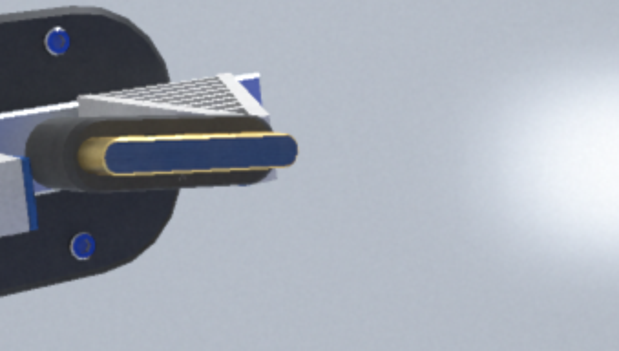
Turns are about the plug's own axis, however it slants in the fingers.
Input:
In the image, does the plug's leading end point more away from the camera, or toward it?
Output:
toward
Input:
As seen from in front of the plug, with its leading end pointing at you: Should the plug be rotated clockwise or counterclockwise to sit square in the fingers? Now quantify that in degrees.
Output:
7° counterclockwise
